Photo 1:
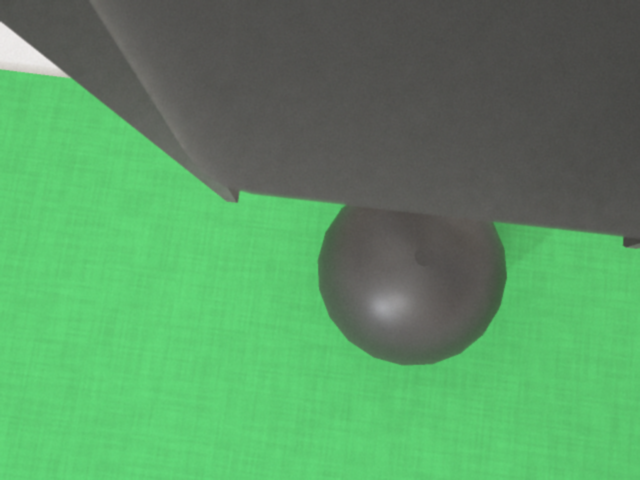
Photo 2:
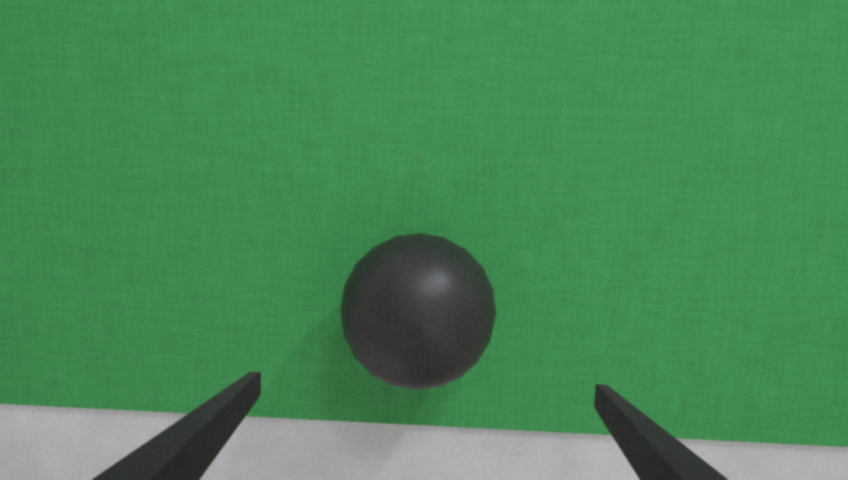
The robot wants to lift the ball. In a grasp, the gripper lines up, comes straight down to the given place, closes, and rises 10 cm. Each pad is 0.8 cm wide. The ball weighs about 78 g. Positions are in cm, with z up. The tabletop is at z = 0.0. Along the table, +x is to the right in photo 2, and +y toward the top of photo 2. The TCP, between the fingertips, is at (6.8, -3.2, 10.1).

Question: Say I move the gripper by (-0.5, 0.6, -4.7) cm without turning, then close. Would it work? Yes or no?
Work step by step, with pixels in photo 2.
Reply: Open fingertips: (289, 317) and (542, 326)
Their height above the table: 5.4 cm
Way in: clear.
The fingers overlap it by 0.9 cm from their tips.
They meet a corner or a slope.
That's too steep for friction to hold.
Answer: No

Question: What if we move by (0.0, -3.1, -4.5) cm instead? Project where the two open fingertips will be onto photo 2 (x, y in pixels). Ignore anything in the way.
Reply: (303, 416) and (554, 425)
